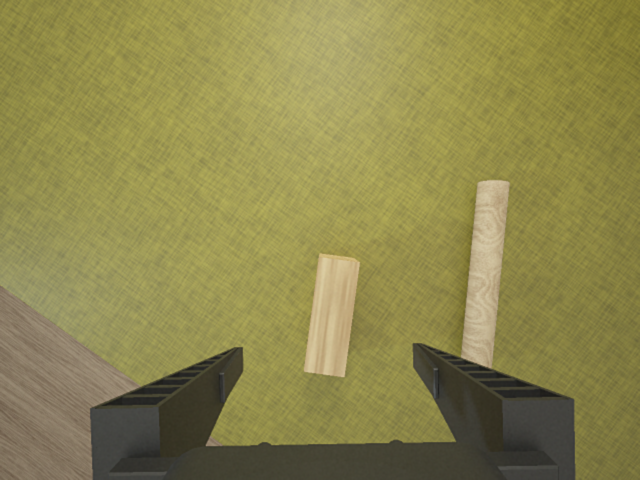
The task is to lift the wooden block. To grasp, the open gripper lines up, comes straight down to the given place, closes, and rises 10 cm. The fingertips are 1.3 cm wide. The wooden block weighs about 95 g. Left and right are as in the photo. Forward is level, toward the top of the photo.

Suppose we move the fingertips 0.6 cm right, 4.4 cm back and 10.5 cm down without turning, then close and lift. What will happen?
It's held firmly, and lifts cleanly.

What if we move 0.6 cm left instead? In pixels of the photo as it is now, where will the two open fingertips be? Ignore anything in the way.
[232, 358] and [401, 355]

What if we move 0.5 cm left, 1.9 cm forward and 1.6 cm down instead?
[242, 314] and [395, 310]

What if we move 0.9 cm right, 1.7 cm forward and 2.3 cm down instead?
[268, 315] and [415, 311]

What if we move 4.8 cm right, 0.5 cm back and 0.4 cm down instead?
[333, 366] and [500, 362]

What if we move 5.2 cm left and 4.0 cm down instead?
[182, 333] and [316, 330]

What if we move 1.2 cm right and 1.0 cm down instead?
[268, 351] and [428, 348]

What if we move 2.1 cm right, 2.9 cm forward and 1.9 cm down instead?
[286, 297] and [438, 293]

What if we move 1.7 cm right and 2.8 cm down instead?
[282, 340] and [426, 337]
